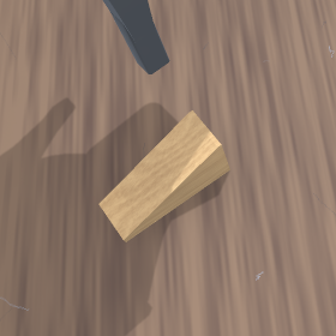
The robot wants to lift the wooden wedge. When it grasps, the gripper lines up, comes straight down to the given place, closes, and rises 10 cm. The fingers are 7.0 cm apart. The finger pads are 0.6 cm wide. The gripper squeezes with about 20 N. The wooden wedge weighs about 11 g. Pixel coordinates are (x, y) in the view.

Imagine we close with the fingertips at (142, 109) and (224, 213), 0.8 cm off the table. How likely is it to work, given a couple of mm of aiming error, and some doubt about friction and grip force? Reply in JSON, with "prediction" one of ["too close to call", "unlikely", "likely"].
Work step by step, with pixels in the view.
Way in: clear.
The fingers overlap it by 1.2 cm from their tips.
Width at the pads: 2.2 cm
Once gripped, the pads press on it head-on.
Weight: about 11 g
Center of mass: (175, 170), 0.6 cm horizontally from the middle of where it's gripped
The pads can hold that.
Answer: {"prediction": "likely"}
